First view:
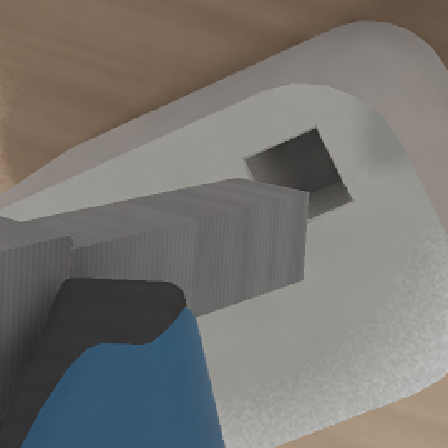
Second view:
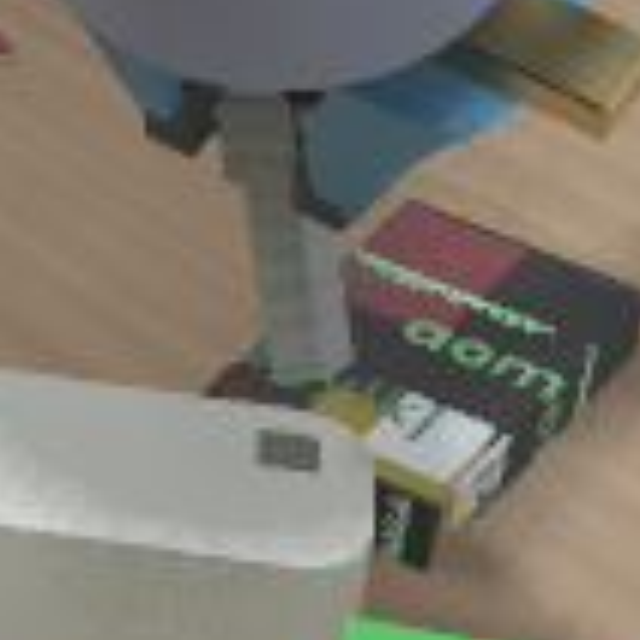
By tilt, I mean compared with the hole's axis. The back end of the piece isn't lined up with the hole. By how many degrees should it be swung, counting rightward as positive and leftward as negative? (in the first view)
+22.5°

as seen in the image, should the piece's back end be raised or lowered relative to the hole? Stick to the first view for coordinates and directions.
it should be lowered.

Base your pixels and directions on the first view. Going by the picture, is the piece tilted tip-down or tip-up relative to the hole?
tip-down

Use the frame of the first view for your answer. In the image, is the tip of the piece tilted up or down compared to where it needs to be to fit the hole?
down

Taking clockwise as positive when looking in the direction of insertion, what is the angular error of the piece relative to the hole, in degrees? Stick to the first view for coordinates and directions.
27.7°

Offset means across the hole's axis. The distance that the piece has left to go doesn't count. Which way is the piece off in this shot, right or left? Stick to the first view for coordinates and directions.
It's off to the right.

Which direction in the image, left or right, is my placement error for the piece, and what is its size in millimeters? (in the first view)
Right, 1.1 mm
